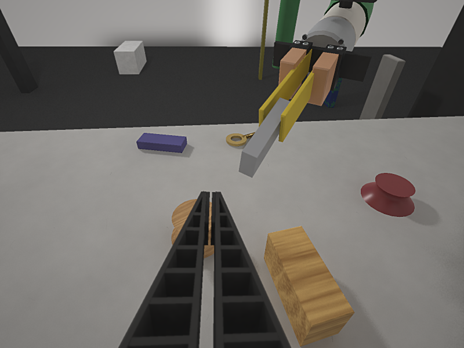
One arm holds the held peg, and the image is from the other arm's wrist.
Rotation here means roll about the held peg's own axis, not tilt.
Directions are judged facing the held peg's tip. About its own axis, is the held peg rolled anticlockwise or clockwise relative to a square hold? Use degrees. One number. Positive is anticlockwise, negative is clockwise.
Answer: -10
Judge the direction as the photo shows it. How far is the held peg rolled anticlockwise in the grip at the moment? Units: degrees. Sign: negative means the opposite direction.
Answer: -10
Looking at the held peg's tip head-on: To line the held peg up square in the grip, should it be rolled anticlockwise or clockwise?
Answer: Anticlockwise
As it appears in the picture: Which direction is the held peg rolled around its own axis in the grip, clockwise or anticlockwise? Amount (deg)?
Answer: 10° clockwise
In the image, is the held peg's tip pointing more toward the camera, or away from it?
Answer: Toward
